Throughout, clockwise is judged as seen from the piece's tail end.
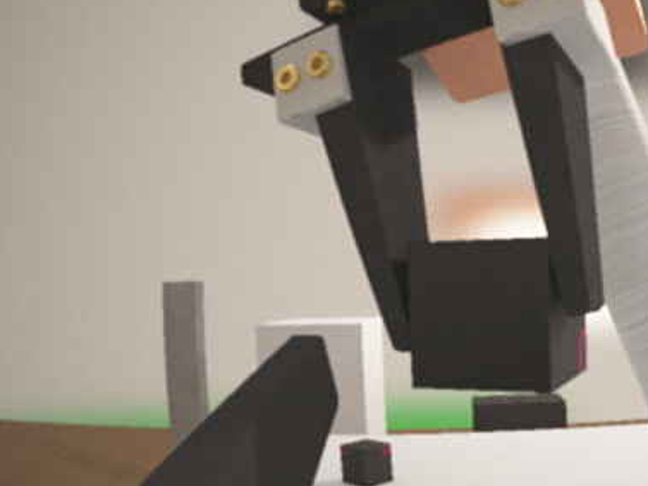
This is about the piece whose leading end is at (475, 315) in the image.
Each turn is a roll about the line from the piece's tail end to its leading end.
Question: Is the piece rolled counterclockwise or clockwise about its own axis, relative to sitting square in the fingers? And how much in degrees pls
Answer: 11.4° counterclockwise

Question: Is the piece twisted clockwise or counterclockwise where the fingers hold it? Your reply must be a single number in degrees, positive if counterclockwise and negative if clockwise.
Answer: 11.4
